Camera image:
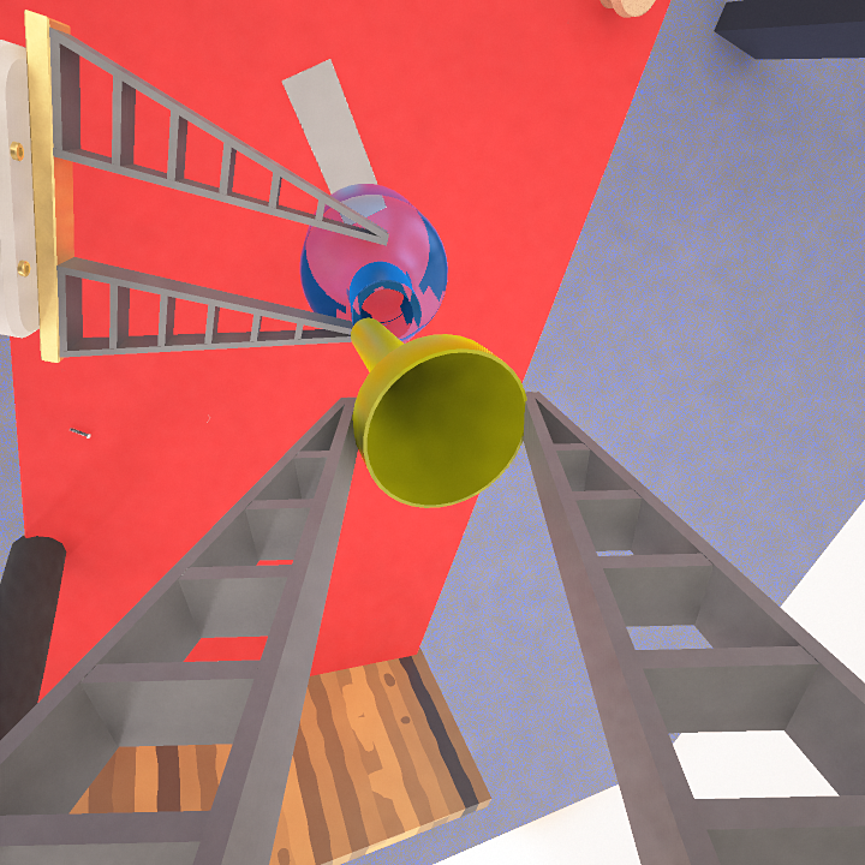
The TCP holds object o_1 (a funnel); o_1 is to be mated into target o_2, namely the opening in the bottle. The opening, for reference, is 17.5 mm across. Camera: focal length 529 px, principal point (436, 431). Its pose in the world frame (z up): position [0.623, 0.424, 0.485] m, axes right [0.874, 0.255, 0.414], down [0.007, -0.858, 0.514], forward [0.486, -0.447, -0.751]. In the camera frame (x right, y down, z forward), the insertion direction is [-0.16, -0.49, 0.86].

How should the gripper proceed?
Tilt the funnel's back end 11° left, pivoting on its tip. Move the funnel 0.8 cm right and 0.5 cm toward the camera. Then push it straight in.
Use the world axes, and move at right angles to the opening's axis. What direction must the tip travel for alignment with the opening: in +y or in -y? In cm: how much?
0.7 cm +y
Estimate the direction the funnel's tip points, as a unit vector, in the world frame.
[0.08, -0.07, -0.99]
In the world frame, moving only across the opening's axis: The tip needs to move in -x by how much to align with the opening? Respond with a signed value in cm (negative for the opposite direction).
-0.5
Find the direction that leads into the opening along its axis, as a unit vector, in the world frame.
[0.27, -0.01, -0.96]
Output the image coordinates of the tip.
(367, 335)
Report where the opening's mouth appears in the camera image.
(386, 315)
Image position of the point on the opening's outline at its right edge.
(412, 310)
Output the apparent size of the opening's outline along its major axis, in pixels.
53
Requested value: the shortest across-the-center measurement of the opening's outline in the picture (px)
51
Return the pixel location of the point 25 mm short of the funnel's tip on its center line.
(388, 360)
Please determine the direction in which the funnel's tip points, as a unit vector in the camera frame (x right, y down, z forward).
[-0.36, -0.45, 0.82]
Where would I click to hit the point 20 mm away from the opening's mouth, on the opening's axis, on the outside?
(392, 335)
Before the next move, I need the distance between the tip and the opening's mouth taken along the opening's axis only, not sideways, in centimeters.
0.2
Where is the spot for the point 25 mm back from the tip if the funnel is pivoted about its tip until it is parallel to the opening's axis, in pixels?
(372, 363)
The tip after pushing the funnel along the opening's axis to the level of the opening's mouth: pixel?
(367, 333)
